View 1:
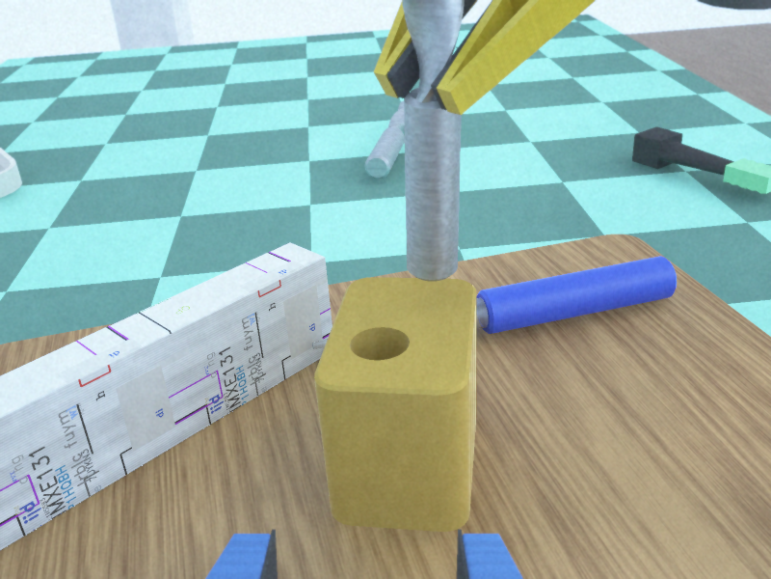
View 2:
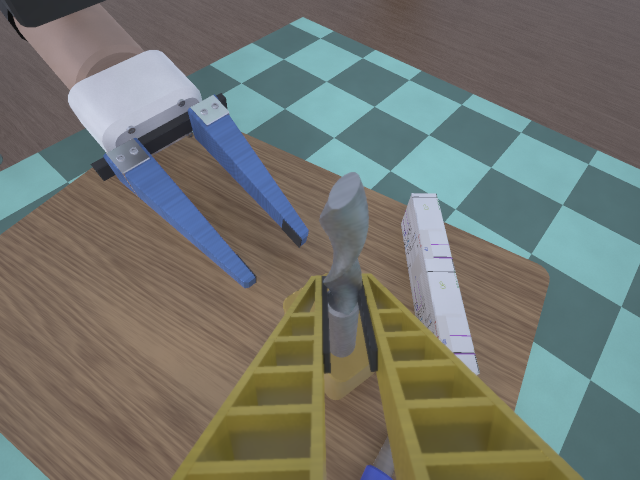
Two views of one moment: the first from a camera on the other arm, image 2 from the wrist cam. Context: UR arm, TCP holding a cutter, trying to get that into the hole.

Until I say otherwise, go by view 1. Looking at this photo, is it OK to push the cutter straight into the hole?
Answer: Not yet. Swing the cutter's upper end 3 degrees to the far side, pivoting on its bottom. Move the cutter 13 mm left and 18 mm to the near side. Then push it straight in.
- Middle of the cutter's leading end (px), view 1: (432, 270)
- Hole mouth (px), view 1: (379, 343)
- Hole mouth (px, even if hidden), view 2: (332, 306)
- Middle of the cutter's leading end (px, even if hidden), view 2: (341, 344)
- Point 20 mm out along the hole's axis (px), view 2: (335, 287)
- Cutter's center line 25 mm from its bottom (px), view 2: (341, 321)
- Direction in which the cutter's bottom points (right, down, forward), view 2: [0.04, 0.58, 0.81]
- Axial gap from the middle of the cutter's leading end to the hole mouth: 8 mm
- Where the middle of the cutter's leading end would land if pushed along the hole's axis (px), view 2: (339, 350)
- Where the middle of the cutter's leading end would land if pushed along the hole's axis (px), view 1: (433, 301)

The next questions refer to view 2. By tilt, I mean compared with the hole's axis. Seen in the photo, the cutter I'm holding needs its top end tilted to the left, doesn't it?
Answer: No

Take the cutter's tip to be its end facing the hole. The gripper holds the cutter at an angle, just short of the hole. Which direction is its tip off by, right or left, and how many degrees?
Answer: Right, 4 degrees
